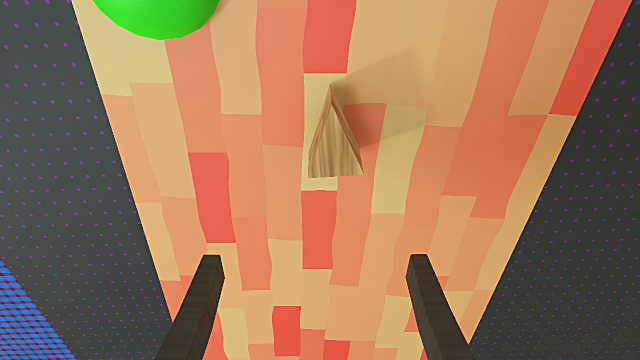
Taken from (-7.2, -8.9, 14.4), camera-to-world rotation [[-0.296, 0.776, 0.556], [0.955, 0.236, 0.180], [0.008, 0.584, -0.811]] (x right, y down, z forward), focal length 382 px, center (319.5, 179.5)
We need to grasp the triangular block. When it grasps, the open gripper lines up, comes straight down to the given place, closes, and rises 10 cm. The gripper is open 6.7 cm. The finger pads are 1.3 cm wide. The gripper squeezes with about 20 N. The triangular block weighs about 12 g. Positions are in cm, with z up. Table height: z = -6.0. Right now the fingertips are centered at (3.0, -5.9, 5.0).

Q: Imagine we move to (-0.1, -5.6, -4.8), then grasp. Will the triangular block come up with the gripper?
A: Yes.

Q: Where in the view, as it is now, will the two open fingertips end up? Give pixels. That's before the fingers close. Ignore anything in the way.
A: (274, 86) and (400, 87)

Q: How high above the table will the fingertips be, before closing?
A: 1.2 cm

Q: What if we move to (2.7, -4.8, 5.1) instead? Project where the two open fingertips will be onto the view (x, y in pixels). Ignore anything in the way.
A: (252, 269) and (437, 269)

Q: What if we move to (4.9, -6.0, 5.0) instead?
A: (210, 297) and (383, 297)

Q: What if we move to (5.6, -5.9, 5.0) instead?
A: (212, 309) and (380, 309)

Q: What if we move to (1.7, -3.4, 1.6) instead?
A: (302, 196) and (458, 196)

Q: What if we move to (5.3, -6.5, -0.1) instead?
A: (223, 215) and (357, 216)

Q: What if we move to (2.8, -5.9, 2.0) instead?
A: (237, 209) and (395, 209)

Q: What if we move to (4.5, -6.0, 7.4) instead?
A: (196, 350) and (398, 349)
